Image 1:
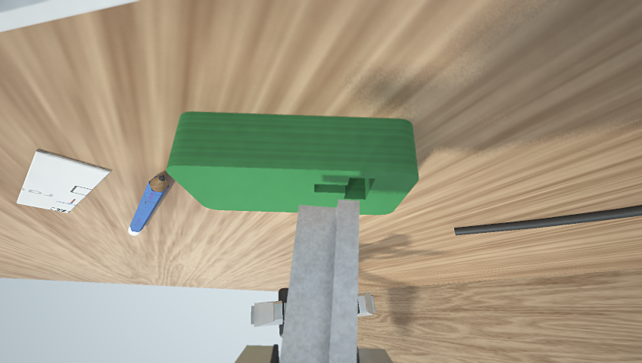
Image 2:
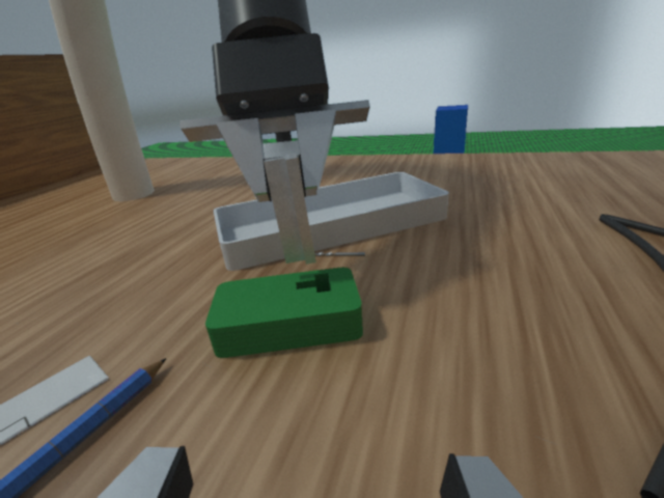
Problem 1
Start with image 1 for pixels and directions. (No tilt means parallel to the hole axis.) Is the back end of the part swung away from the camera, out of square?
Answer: No

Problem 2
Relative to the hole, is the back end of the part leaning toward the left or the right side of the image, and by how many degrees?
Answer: Toward the left side, 3 degrees

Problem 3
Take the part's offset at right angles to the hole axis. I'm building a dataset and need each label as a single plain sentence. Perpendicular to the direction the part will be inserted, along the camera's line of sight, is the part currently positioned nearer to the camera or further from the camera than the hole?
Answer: It is positioned nearer to the camera.

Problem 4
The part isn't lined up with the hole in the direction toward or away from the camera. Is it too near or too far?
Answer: Too near

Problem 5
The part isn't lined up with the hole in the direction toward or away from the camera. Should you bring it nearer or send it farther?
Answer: Farther

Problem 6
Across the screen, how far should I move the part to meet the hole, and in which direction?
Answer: 5.1 mm to the right

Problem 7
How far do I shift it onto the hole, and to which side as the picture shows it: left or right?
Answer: 5.1 mm to the right
